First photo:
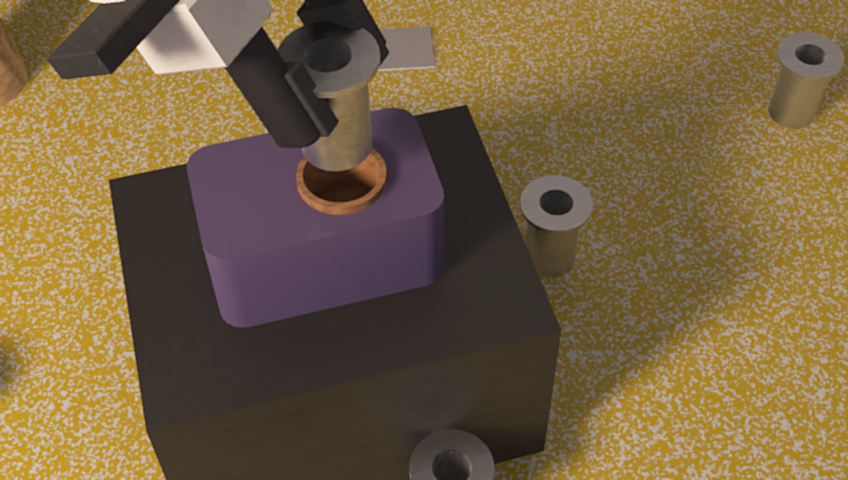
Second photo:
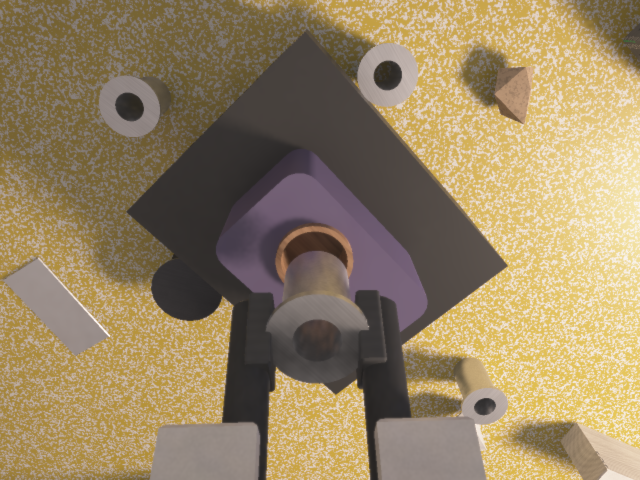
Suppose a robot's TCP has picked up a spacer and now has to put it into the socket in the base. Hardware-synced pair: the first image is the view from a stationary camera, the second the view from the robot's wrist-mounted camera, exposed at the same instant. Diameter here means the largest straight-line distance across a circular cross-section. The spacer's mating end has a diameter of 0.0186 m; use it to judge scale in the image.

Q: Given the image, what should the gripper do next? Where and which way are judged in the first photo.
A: It's lined up and straight, so slide it straight in.
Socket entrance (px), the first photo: [341, 172]
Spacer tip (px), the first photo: [337, 144]
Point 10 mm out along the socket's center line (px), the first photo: [338, 148]
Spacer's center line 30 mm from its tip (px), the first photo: [328, 60]
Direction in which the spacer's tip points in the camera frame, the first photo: [0.01, 0.61, 0.79]
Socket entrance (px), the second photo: [314, 262]
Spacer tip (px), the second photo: [316, 279]
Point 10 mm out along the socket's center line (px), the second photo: [314, 276]
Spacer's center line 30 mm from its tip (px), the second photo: [317, 336]
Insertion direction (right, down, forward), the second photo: [-0.02, -0.39, 0.92]
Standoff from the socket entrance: 11.9 mm
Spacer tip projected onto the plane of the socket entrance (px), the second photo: [316, 262]
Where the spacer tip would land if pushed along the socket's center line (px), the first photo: [340, 174]
